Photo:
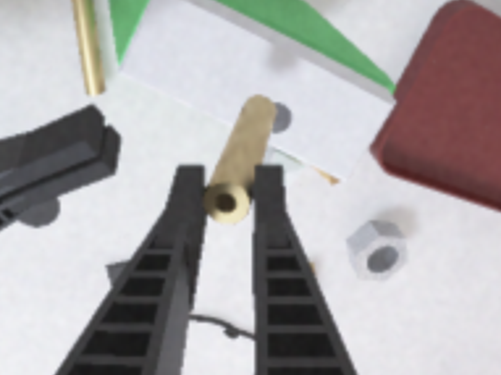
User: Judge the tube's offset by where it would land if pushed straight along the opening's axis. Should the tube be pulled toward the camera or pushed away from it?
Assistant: pushed
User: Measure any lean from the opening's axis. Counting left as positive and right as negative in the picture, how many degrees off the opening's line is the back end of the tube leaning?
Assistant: 6°
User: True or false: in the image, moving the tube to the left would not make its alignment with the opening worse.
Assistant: False
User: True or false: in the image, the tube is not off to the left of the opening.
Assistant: False
